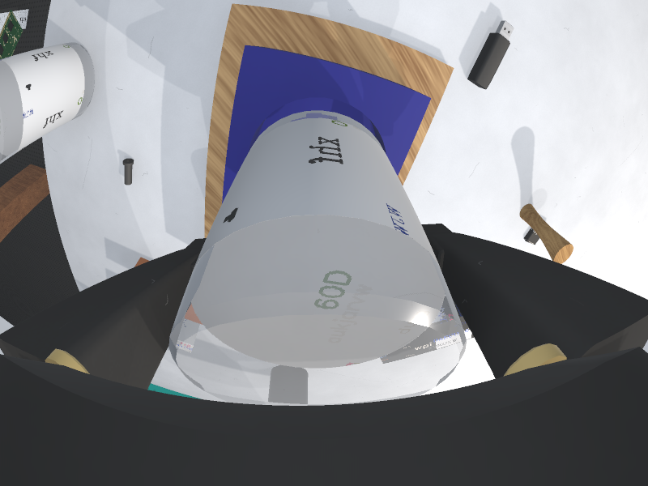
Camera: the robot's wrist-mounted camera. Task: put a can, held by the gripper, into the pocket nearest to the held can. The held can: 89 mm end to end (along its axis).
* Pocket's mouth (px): x=317, y=166
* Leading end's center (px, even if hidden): x=316, y=179
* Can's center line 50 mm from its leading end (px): x=317, y=260
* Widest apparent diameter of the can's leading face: 133 px
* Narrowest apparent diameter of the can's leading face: 116 px
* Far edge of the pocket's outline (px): x=316, y=223
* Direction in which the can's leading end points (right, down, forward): [-0.02, -0.67, 0.75]
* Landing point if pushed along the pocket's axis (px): x=317, y=166
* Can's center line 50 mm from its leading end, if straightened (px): x=315, y=254
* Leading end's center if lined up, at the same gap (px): x=316, y=179

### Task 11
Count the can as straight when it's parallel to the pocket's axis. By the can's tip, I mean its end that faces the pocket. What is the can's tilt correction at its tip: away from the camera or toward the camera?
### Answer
The tip needs 2° away from the camera.

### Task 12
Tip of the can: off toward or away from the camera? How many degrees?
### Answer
Toward, 2°
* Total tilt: 2°
